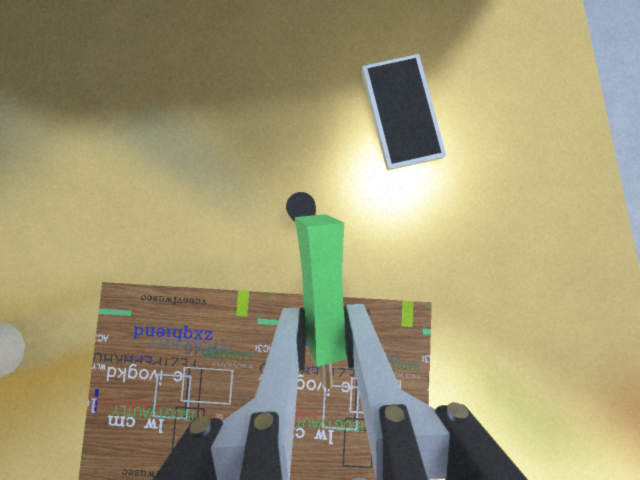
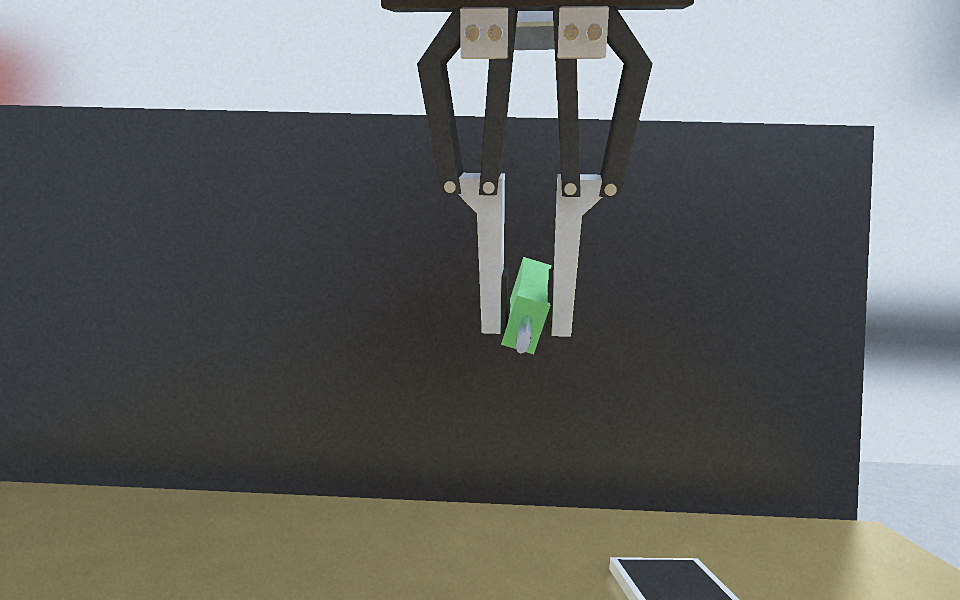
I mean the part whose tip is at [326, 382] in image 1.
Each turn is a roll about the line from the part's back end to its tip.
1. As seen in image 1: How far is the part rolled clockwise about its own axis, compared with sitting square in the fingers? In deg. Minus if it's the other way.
-15.7

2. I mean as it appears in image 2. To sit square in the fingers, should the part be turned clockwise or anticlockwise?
anticlockwise

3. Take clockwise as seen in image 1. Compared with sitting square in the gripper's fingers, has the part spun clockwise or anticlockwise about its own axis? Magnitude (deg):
anticlockwise, 15.7°

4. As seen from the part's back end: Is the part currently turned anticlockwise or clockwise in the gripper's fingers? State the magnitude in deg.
anticlockwise, 15.7°

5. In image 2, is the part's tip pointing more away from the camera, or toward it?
toward
